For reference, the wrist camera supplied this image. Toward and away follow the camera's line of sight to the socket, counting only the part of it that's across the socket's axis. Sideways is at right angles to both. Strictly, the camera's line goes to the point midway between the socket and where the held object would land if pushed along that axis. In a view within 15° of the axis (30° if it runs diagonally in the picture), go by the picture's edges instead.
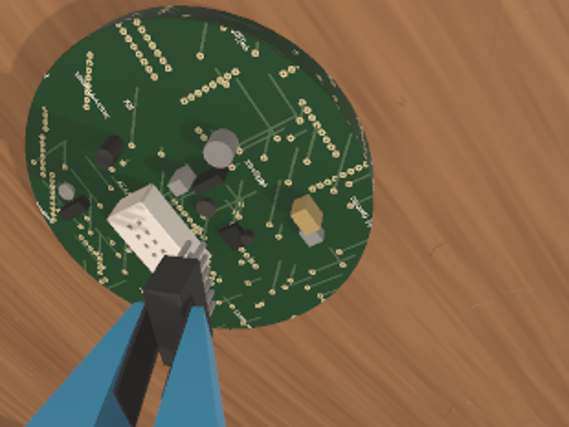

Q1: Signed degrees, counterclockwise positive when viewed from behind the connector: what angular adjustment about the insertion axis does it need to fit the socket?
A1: +30

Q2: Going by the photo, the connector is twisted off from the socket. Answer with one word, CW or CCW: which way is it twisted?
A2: CW

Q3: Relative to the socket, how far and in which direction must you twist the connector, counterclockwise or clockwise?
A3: Twist it 30° counterclockwise.

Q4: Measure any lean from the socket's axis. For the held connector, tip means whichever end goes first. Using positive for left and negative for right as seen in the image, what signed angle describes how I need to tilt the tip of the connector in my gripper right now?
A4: 5°

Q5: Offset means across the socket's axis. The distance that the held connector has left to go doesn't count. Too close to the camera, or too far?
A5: Too close.

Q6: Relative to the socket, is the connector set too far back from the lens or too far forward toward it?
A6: Too far forward toward the lens, 17.0 mm.

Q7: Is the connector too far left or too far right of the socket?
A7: right
